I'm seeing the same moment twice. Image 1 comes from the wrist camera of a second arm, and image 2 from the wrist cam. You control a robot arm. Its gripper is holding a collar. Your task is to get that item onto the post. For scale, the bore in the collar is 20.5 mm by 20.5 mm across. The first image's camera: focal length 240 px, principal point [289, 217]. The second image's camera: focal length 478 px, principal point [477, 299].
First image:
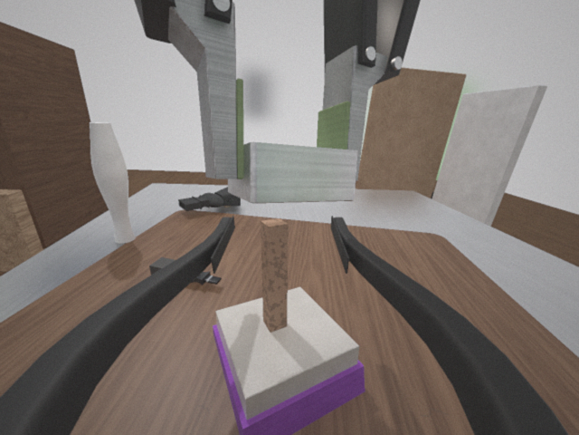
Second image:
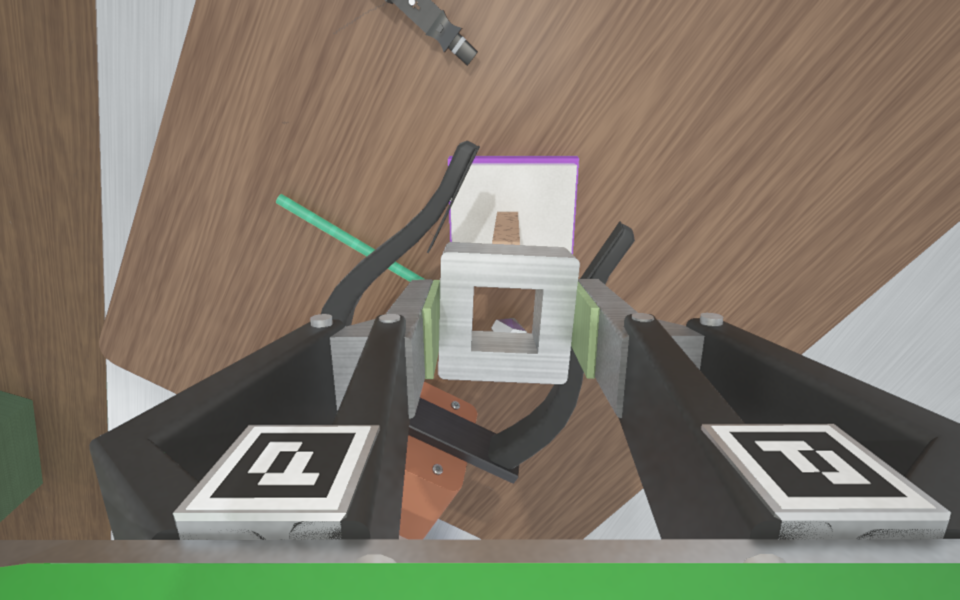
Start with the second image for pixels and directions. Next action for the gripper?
Swing the collar's back end 3° left and 4° away from the camera, pivoting on its leading end. Twist it 3° counterclockwise, as seen from its back end. Move the collar 12.6 mm towards the camera. Then guide it straight on.
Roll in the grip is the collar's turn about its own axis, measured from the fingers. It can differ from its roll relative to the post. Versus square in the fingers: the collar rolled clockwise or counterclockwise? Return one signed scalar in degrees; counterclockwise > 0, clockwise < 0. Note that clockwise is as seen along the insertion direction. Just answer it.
-3
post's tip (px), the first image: [274, 222]
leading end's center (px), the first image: [285, 196]
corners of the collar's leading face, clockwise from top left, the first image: [227, 192], [305, 191], [356, 201], [251, 203]
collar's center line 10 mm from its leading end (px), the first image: [286, 171]
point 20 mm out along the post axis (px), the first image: [273, 179]
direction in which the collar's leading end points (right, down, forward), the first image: [-0.03, 0.98, 0.18]
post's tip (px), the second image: [505, 254]
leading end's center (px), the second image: [503, 303]
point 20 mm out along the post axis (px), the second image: [505, 272]
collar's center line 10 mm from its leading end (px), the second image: [505, 312]
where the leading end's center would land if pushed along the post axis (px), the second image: [504, 288]
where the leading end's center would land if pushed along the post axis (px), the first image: [285, 230]
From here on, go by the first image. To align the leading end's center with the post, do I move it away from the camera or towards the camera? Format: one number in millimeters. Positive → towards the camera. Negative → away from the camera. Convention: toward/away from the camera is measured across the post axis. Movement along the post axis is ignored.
-11.6
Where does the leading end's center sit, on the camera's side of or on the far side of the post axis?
camera's side
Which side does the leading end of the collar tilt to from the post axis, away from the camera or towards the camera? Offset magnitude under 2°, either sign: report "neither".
towards
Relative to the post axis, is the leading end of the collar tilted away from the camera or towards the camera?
towards
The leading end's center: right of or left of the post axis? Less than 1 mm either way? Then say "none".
right
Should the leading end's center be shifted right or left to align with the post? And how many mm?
5.0 mm left
